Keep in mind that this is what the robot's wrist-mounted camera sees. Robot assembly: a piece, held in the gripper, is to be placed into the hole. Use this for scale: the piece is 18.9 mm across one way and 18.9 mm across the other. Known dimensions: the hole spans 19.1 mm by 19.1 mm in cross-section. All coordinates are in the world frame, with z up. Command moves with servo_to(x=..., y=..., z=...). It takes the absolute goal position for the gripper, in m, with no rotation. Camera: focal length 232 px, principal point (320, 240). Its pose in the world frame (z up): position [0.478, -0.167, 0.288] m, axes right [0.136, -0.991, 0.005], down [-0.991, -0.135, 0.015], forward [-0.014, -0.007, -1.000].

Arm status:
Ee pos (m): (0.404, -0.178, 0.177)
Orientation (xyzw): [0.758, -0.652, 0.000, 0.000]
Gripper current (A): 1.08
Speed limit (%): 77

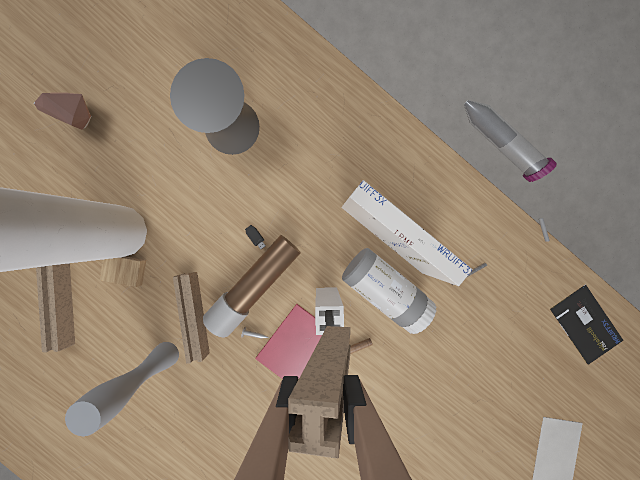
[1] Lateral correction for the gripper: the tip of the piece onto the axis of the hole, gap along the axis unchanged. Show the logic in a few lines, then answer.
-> Now at (0.404, -0.178, 0.177)
Move by (0.004, 0.007, 0.000)
x: 0.404 + 0.004 = 0.408
y: -0.178 + 0.007 = -0.171
z: 0.177 + 0.000 = 0.177
So: servo_to(x=0.408, y=-0.171, z=0.177)
